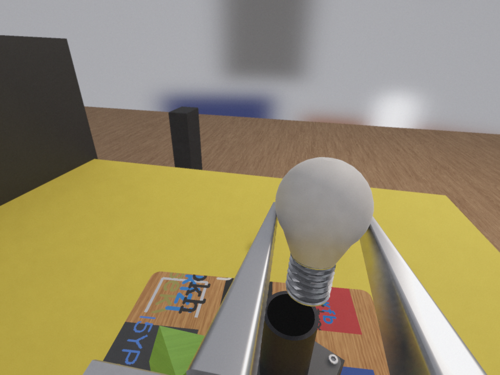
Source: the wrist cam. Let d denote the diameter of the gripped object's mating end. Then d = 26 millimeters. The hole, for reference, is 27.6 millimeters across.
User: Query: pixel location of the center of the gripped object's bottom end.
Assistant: [307, 290]
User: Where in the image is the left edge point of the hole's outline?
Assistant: [267, 307]
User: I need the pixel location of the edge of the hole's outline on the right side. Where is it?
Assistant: [314, 319]
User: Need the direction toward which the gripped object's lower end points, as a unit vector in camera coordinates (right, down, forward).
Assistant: [-0.07, 0.94, 0.35]
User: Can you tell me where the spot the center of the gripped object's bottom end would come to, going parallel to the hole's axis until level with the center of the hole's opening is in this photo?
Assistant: [304, 303]
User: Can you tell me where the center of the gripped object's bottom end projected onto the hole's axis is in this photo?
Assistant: [292, 300]
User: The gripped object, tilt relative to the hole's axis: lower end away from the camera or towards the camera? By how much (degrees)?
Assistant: 7° towards
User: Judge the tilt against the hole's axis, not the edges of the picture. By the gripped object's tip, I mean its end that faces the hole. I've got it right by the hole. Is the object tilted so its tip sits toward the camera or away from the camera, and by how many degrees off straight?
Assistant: Tip toward the camera, 7°
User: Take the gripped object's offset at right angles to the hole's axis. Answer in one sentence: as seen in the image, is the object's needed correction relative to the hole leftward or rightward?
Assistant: Its needed correction is leftward.
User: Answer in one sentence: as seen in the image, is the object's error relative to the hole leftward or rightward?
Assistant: Its error is rightward.
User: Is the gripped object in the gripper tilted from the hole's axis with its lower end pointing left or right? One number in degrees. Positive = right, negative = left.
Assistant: -1
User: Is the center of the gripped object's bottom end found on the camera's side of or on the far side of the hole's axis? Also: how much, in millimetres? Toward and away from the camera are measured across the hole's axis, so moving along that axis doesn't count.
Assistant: 9.2 mm to the far side
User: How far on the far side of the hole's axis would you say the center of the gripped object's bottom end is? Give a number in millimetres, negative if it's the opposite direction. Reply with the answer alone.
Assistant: 9.2
